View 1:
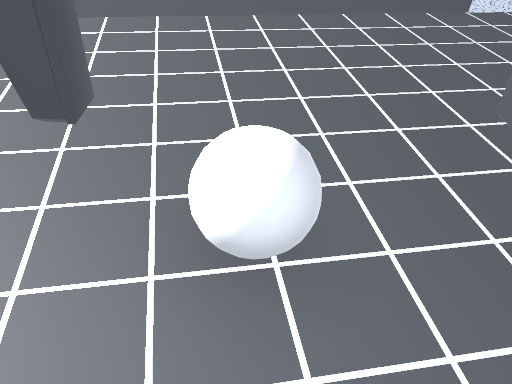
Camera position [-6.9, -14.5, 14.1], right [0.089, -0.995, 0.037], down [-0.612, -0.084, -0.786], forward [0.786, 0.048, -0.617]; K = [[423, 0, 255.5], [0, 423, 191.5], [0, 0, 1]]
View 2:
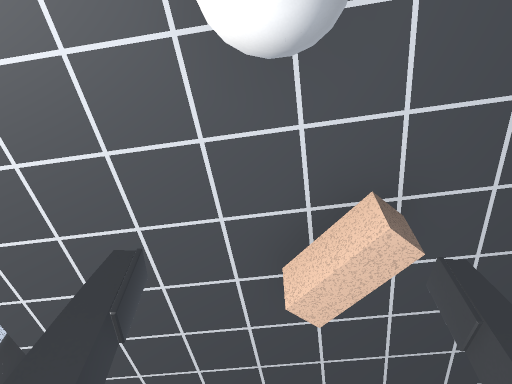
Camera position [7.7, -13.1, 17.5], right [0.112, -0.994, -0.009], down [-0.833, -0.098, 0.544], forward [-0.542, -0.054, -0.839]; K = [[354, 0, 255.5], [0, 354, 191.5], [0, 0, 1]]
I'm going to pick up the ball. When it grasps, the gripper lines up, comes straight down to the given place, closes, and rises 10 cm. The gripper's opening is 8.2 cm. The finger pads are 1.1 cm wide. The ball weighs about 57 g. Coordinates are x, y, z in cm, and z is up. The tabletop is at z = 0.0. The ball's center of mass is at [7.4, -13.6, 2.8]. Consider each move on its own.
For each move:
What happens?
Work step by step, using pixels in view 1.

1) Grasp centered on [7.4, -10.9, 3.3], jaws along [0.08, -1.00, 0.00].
Open fingertips: [95, 176] and [288, 182]
Their height above the table: 3.3 cm
Way in: a finger hits the ball at [293, 145].
Answer: A finger hits the ball on the way in.

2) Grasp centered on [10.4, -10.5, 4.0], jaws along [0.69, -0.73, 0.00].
Open fingertips: [113, 155] and [263, 106]
Their height above the table: 4.0 cm
Way in: clear.
Between the pads: nothing. They close 1.2 cm to the side of it.
Answer: The fingers miss it, and close on air.

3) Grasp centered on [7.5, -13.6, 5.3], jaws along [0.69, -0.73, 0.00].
Open fingertips: [163, 176] and [328, 114]
Their height above the table: 5.3 cm
Way in: clear.
The fingers overlap it by 0.4 cm from their tips.
They meet a corner or a slope.
That's too steep for friction to hold.
Answer: It slips out of the fingers as they lift.

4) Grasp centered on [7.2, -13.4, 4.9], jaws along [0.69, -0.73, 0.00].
Open fingertips: [157, 191] and [323, 125]
Their height above the table: 4.9 cm
Way in: clear.
The fingers overlap it by 0.8 cm from their tips.
They meet a corner or a slope.
That's too steep for friction to hold.
Answer: It slips out of the fingers as they lift.

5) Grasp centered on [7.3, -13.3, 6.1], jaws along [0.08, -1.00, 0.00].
Open fingertips: [142, 120] and [357, 128]
Their height above the table: 6.1 cm
Way in: clear.
Between the pads: nothing. They close 0.5 cm short of it.
Answer: The fingers miss it, and close on air.

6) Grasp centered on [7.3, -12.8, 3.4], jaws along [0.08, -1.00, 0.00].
Open fingertips: [137, 177] and [332, 184]
Their height above the table: 3.4 cm
Way in: clear.
The fingers overlap it by 2.3 cm from their tips.
Width at the pads: 5.5 cm
Once gripped, the pads press on it about 10° from head-on.
Weight: about 57 g
Center of mass: [255, 192], 0.1 cm horizontally from the middle of where it's gripped
The pads can hold that.
Answer: It's held firmly, and lifts cleanly.

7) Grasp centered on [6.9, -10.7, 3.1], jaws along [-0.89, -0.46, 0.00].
Open fingertips: [162, 140] and [215, 256]
Their height above the table: 3.1 cm
Way in: clear.
The fingers overlap it by 1.4 cm from their tips.
They only catch its edge, so the first finger pushes it aside.
Answer: A finger catches its edge, and pushes it aside.

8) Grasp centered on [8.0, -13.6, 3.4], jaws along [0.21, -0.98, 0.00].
Open fingertips: [160, 177] and [347, 168]
Their height above the table: 3.4 cm
Way in: clear.
The fingers overlap it by 2.3 cm from their tips.
Width at the pads: 5.4 cm
Once gripped, the pads press on it about 10° from head-on.
Weight: about 57 g
Center of mass: [255, 192], 0.6 cm horizontally from the middle of where it's gripped
The pads can hold that.
Answer: It's held firmly, and lifts cleanly.
